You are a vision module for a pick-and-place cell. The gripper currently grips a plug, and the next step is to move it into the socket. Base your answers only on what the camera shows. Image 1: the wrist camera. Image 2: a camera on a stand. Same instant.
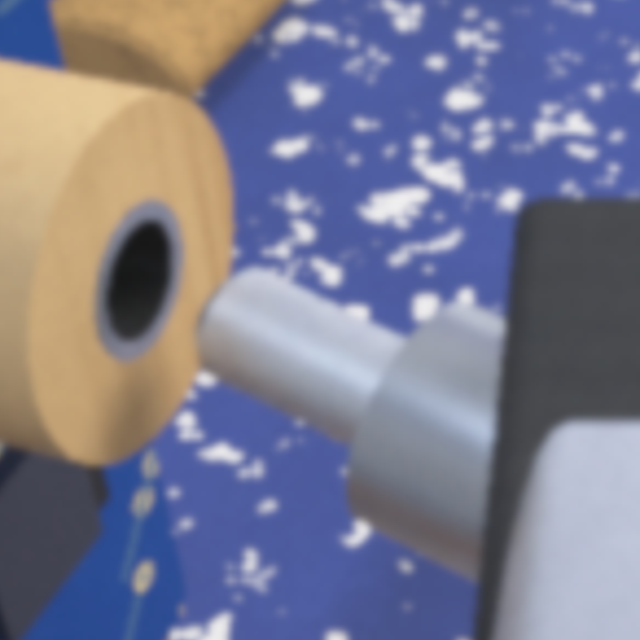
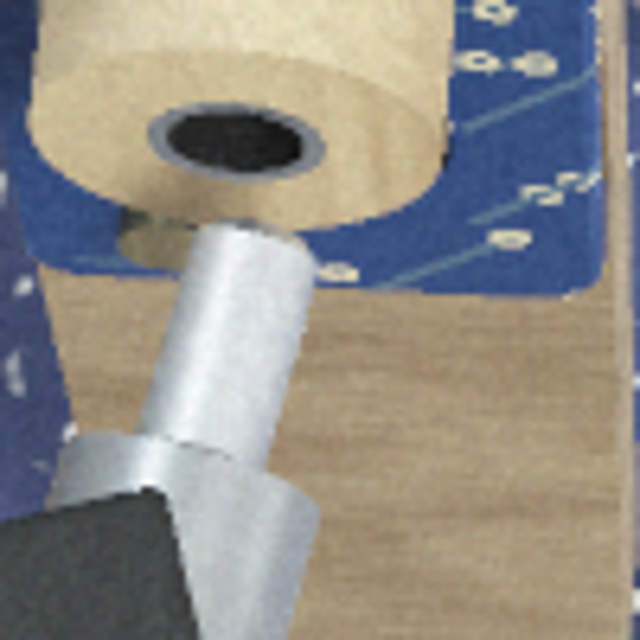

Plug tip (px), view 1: (221, 315)
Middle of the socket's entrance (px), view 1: (139, 280)
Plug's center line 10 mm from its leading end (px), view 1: (399, 403)
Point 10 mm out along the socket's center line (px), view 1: (338, 324)
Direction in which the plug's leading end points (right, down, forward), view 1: [-0.87, -0.40, 0.29]
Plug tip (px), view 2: (261, 234)
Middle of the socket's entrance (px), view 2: (236, 141)
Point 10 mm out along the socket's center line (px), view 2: (214, 360)
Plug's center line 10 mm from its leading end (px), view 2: (198, 457)
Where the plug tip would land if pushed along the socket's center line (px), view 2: (267, 165)
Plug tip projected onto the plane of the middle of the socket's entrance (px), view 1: (160, 301)
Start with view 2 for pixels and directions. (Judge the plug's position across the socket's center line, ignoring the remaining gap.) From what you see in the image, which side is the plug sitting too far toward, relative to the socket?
The right
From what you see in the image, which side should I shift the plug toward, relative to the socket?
The left
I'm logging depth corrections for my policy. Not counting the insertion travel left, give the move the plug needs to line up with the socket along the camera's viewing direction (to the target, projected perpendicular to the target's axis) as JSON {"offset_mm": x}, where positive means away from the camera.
{"offset_mm": -2.1}
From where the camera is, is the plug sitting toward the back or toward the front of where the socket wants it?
back
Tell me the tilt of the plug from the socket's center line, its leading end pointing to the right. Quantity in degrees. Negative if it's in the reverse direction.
10
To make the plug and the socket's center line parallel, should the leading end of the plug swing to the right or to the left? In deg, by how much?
Left, 10°
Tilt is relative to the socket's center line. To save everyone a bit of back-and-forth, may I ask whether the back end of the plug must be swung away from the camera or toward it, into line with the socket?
Toward
